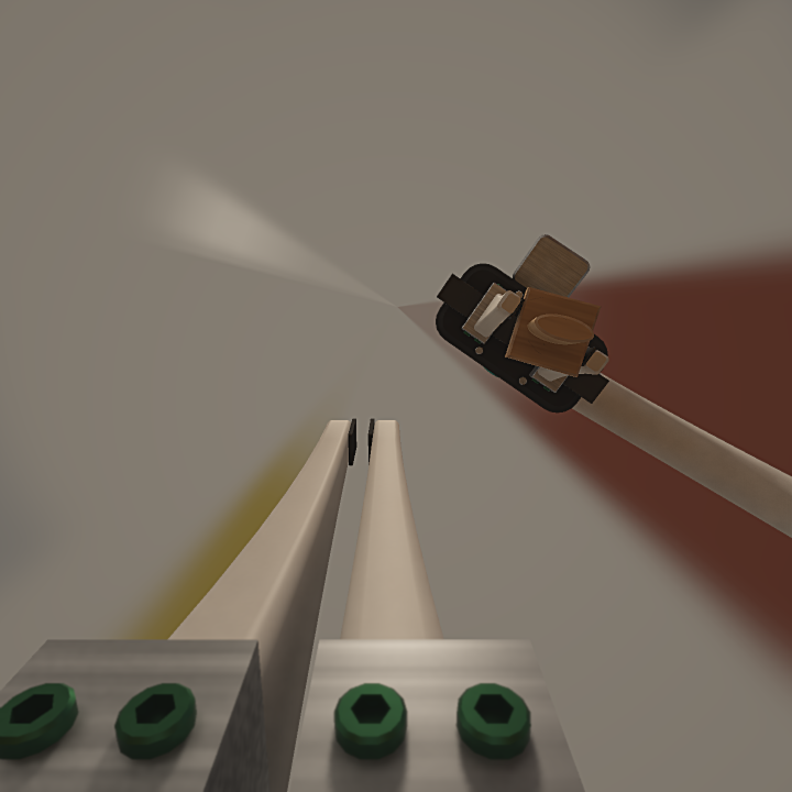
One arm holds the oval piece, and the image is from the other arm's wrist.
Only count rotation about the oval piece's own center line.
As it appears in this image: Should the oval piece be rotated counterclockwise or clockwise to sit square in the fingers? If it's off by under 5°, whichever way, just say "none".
clockwise

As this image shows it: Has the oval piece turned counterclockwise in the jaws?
yes

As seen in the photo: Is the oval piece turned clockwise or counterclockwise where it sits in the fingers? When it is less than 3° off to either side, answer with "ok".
counterclockwise
